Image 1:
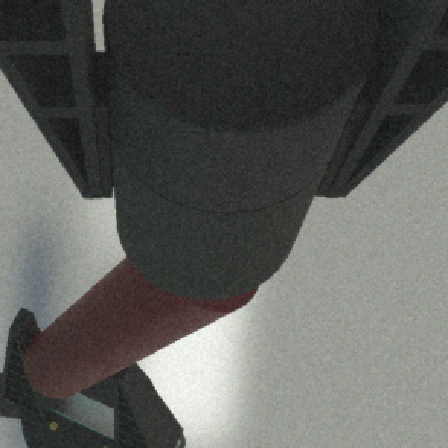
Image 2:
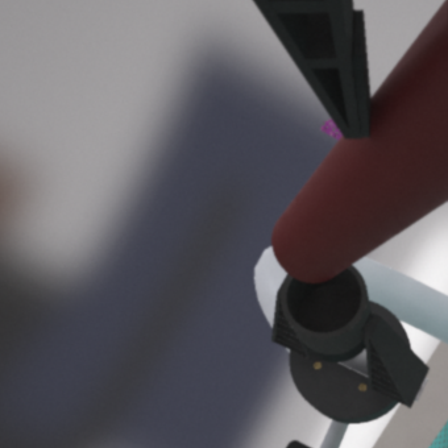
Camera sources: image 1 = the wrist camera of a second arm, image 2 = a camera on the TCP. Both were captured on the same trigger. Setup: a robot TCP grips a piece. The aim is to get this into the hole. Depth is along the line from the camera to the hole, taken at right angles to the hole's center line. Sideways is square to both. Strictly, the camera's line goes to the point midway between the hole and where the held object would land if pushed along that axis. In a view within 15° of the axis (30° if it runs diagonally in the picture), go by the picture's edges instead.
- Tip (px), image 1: (214, 256)
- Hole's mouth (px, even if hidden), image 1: (206, 218)
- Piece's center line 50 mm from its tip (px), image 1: (136, 310)
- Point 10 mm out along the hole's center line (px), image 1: (202, 241)
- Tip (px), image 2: (310, 244)
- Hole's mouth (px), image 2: (324, 296)
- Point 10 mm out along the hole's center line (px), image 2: (320, 289)
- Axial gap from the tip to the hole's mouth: 34 mm
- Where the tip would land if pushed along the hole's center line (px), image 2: (322, 274)
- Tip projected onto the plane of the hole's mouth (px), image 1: (230, 181)
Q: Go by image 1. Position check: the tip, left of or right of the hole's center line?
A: Right
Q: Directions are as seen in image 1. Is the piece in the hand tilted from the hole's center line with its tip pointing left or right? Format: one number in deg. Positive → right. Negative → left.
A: 26
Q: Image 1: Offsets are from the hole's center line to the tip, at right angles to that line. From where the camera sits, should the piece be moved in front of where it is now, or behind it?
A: in front
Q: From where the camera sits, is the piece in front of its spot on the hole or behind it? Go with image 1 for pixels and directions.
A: behind
